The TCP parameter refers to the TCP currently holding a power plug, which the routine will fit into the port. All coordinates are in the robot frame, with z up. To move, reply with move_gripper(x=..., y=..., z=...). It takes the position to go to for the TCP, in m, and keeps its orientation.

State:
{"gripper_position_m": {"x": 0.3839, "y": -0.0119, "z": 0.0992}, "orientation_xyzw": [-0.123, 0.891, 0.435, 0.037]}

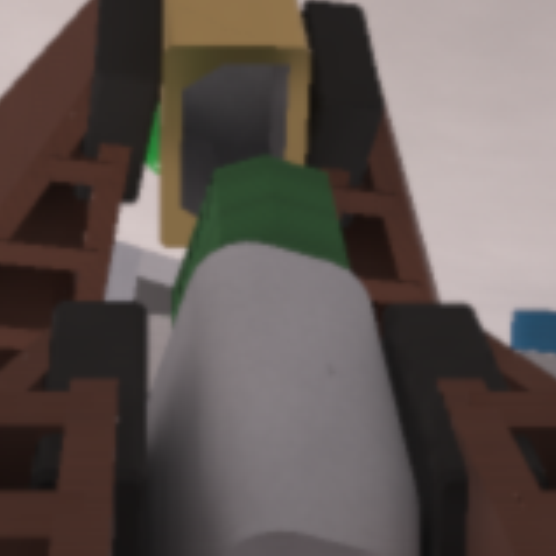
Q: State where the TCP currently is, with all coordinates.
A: {"x": 0.3839, "y": -0.0119, "z": 0.0992}
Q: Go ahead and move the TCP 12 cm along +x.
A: move_gripper(x=0.5039, y=-0.0119, z=0.0992)
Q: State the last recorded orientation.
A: [-0.123, 0.891, 0.435, 0.037]
